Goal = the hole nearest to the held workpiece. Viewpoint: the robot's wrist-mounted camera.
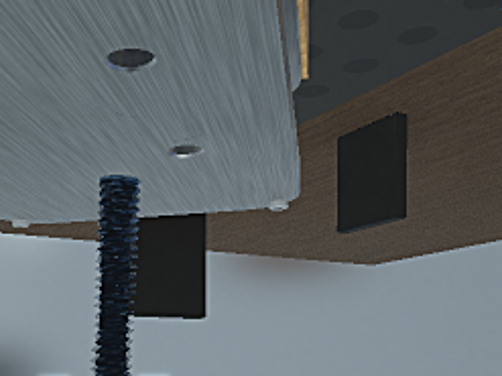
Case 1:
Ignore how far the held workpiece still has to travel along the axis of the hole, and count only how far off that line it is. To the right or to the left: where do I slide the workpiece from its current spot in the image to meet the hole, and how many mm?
To the right, 1.4 mm
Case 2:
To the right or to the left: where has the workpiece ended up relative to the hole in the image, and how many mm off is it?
To the left, 1.4 mm
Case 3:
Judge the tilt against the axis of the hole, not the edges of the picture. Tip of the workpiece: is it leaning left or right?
Right.
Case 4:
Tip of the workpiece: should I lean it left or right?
Left.
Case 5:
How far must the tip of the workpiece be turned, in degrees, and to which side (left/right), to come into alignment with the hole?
3 degrees, left
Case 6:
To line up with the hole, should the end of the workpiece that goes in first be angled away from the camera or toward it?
away
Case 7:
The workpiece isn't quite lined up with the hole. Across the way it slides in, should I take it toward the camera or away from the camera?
away
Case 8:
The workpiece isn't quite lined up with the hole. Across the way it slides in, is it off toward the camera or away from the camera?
toward
